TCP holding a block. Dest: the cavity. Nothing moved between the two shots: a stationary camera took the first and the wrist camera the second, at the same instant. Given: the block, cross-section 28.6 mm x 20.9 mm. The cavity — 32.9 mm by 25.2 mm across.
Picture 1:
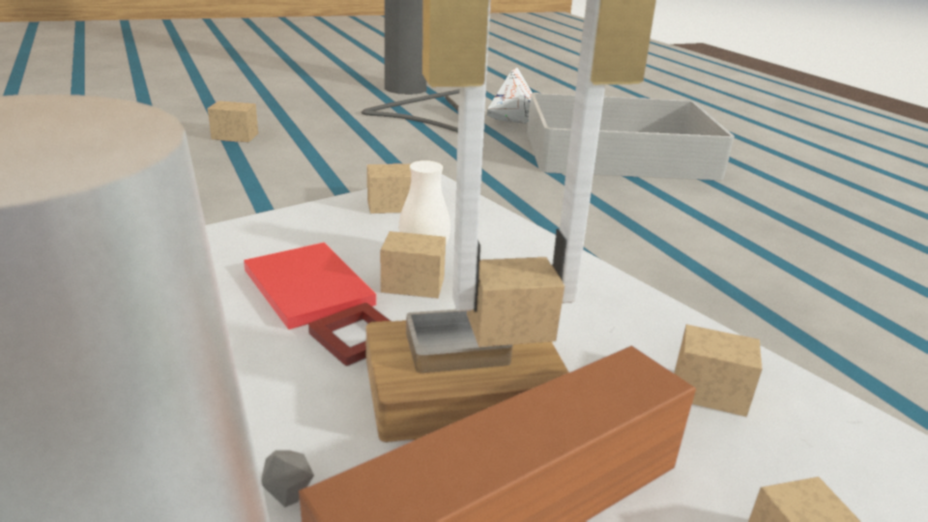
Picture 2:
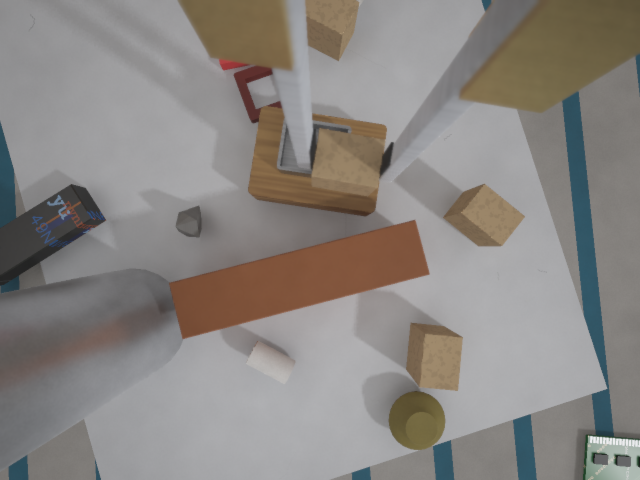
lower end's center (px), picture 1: (510, 327)
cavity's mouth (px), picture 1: (458, 329)
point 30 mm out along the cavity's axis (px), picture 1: (462, 260)
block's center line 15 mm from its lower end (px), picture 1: (514, 293)
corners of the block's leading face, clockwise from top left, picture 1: (466, 314), (539, 309), (556, 341), (478, 347)
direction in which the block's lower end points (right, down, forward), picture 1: [-0.06, 0.87, 0.49]
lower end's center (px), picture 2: (343, 171)
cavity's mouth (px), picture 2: (314, 147)
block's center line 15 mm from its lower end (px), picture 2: (346, 163)
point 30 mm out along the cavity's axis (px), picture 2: (314, 123)
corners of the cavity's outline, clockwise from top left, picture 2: (287, 119), (348, 129), (341, 175), (279, 166)
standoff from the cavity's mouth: 7.3 mm
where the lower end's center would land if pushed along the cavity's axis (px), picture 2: (341, 174)
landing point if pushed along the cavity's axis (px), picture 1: (508, 344)
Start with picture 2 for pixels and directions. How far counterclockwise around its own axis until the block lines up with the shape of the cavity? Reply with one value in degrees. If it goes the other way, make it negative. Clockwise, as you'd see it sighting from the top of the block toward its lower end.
+1.1
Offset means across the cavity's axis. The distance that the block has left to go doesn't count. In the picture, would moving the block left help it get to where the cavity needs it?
Yes
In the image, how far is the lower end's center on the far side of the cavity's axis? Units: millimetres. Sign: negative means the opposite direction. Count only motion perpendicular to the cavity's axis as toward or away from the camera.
-12.1
